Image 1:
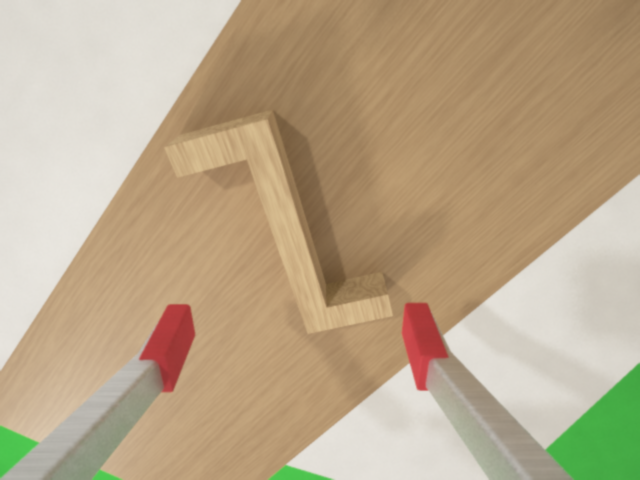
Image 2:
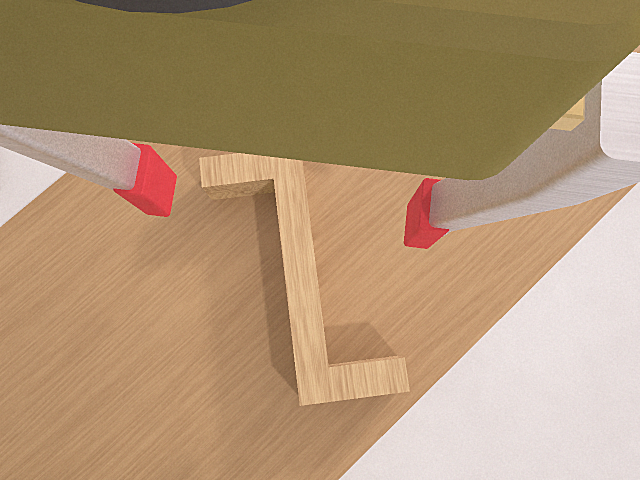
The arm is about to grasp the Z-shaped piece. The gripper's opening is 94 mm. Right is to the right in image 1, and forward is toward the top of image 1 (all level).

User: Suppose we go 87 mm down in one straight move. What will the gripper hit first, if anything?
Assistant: The table
